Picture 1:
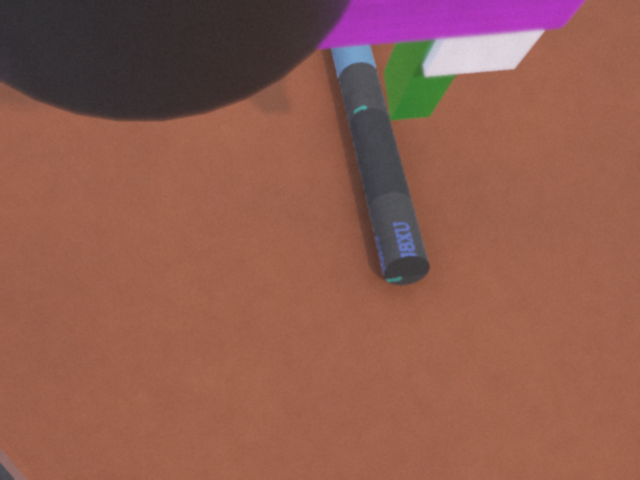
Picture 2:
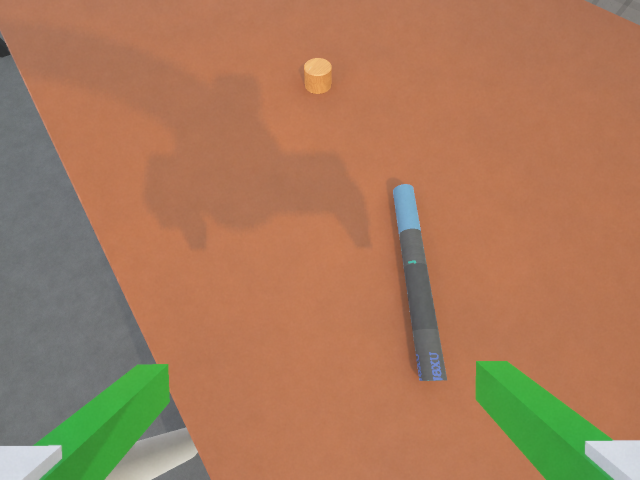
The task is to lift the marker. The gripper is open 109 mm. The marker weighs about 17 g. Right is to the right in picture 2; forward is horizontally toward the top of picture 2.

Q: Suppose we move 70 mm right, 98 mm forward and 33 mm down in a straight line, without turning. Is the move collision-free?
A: Yes.
